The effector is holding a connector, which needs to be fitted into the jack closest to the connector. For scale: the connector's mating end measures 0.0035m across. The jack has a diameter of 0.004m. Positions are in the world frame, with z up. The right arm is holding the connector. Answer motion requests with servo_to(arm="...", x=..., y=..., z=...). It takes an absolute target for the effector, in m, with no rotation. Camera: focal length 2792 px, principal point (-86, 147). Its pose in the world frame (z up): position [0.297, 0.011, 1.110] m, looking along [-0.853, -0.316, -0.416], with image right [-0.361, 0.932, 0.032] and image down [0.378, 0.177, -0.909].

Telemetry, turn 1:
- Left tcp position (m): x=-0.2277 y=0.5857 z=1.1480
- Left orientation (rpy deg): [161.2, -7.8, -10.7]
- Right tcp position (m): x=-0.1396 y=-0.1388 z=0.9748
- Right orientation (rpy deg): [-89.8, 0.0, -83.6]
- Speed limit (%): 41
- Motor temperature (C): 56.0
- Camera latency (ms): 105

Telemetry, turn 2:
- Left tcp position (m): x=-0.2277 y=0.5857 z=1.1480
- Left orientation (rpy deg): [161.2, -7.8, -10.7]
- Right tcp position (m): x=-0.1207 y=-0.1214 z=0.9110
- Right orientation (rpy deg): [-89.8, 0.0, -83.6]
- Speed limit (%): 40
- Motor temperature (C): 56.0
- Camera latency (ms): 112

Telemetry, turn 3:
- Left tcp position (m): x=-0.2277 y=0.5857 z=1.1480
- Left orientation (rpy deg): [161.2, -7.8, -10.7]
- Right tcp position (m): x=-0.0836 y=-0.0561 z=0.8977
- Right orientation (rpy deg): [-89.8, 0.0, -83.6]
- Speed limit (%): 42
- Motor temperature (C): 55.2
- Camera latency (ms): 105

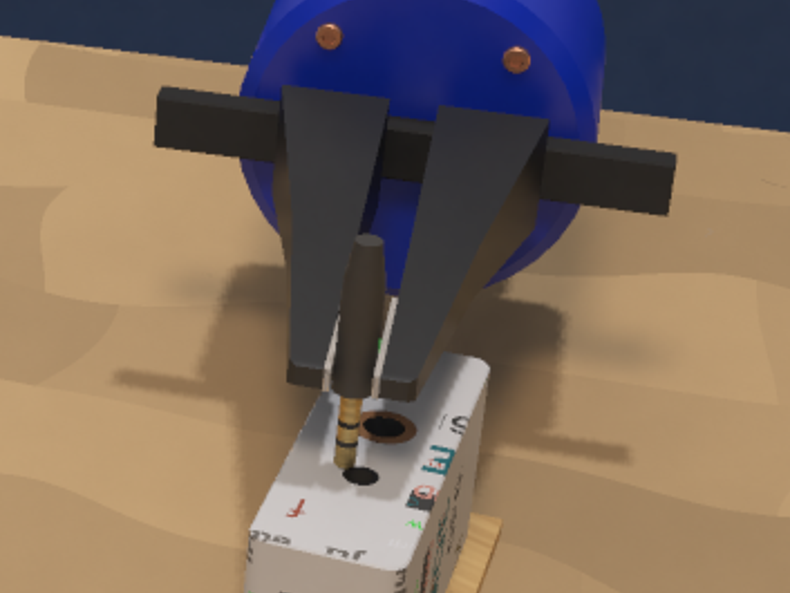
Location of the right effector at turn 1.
x=-0.1396 y=-0.1388 z=0.9748
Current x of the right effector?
-0.0836 m
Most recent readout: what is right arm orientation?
[-89.8, 0.0, -83.6]
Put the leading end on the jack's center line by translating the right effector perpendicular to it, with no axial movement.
servo_to(arm="right", x=-0.0818, y=-0.0529, z=0.8977)
